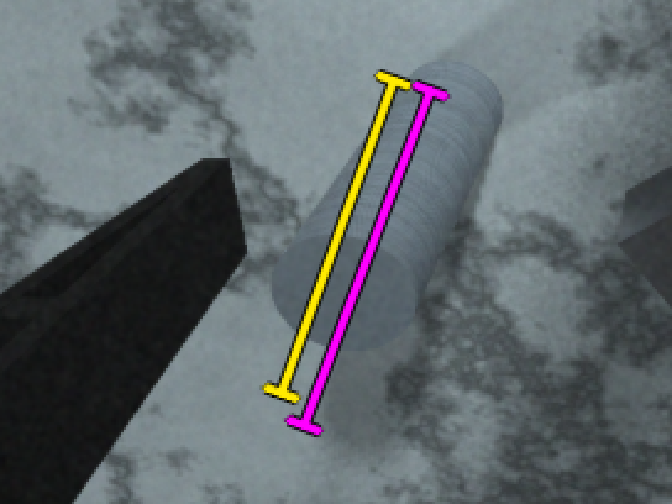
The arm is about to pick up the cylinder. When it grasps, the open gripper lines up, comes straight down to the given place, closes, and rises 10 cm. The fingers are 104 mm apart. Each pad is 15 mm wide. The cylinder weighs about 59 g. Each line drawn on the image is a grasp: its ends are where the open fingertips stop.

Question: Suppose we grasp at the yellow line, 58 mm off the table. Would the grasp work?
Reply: Yes
